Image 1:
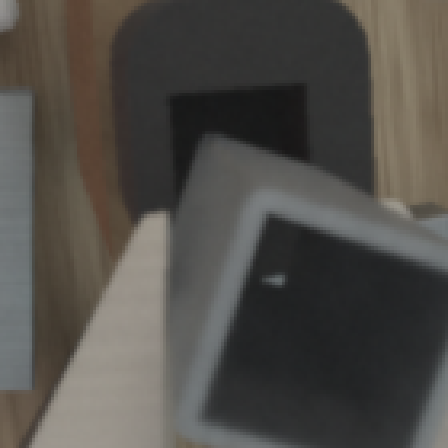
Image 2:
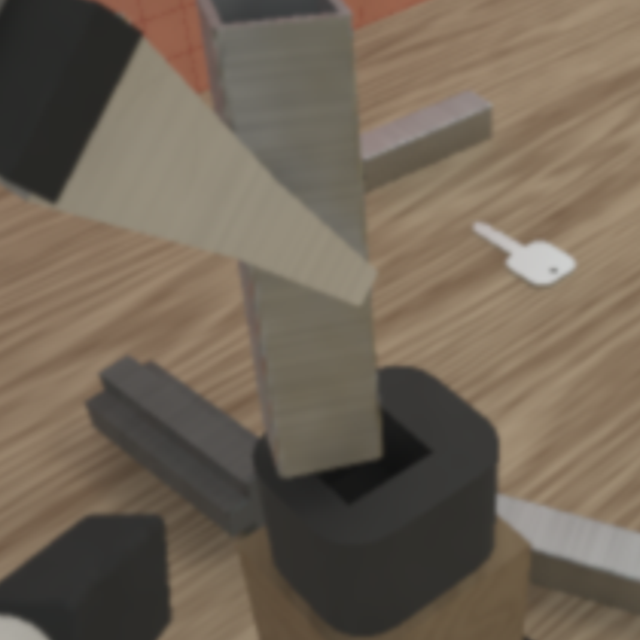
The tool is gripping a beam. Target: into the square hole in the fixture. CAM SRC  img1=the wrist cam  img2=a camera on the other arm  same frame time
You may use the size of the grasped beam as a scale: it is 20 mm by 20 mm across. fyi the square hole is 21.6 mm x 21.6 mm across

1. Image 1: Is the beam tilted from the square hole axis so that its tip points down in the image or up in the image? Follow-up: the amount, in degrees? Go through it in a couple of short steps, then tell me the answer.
Tip at [246, 215]
50 mm back along its center line: [286, 275]
If it were straight, that would be at [344, 307]
The difference has a component of 35.2 px up in the image
At about 9.19 px/mm, that's 35.2 / 9.19 = 3.8 mm
Its back end leans asin(3.8 / 50) = 4° that way, so its tip points down in the image
So: Down, 4°

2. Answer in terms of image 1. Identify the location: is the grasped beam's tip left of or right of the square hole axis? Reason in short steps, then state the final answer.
Tip at [246, 215], square hole at [242, 158]
Gap along the axis ≈ 7.5 mm
Pushed straight in, it lands at [236, 206]
Its miss has a component of 6.8 px left
Scale that way ≈ 6.33 px/mm
Offset = 6.8 / 6.33 = 1.1 mm
So: Left

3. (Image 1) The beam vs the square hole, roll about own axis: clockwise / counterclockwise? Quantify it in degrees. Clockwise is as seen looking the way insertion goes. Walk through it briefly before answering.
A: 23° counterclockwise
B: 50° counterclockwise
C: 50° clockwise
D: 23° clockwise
Across its tip, its midline runs from [225, 278] to [267, 151]
Matched to the square hole, that would run from [251, 281] to [241, 148]
So it's rolled about 23° clockwise
So: D

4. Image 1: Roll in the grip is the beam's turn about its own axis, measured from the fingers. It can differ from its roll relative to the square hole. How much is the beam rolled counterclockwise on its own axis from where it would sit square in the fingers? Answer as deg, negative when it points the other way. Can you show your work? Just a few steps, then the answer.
Across its tip, its midline runs from [225, 278] to [267, 151]
Square in the fingers, that would run from [250, 281] to [242, 148]
So it's rolled about 22° clockwise
So: -22

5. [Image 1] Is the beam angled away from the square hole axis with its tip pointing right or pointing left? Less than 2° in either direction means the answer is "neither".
Right

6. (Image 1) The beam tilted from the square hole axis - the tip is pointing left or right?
Right

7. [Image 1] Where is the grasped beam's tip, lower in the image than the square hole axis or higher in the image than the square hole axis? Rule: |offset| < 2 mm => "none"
Lower

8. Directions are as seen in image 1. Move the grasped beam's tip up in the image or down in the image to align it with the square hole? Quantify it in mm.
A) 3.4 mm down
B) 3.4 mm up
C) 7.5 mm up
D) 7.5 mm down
C

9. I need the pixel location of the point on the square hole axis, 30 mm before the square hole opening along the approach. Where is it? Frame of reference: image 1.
[289, 191]

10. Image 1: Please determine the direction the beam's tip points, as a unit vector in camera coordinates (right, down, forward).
[-0.18, -0.16, 0.97]

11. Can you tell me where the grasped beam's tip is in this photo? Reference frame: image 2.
[321, 436]

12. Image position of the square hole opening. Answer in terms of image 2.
[358, 448]

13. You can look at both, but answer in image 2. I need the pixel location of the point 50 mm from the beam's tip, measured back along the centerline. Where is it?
[294, 199]

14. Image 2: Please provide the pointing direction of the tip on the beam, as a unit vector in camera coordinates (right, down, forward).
[0.00, 0.78, 0.63]

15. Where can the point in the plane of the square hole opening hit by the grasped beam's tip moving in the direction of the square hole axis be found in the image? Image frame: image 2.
[324, 462]
